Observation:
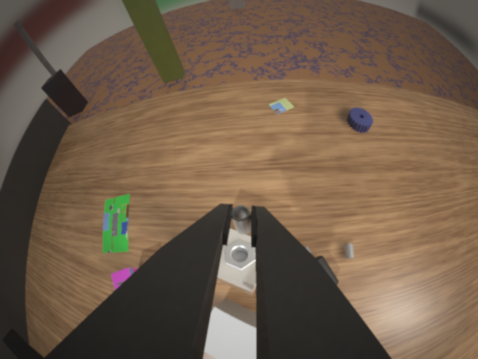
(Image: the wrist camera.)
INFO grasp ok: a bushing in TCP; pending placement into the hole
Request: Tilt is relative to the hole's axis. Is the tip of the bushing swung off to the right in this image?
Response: Yes.
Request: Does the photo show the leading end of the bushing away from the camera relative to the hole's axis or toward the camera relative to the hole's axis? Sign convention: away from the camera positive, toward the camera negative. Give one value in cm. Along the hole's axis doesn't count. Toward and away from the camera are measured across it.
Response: +0.4
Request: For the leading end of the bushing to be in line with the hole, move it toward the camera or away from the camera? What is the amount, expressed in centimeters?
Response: toward, 0.4 cm
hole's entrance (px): (239, 254)
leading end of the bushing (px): (244, 226)
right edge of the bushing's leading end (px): (252, 226)
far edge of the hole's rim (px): (239, 246)
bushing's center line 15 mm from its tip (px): (240, 213)
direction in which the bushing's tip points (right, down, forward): [0.14, 0.67, 0.73]
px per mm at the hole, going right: 1.4
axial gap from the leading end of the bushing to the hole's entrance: 3.4 cm
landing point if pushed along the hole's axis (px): (243, 249)
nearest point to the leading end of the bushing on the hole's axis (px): (239, 232)
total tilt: 8 degrees
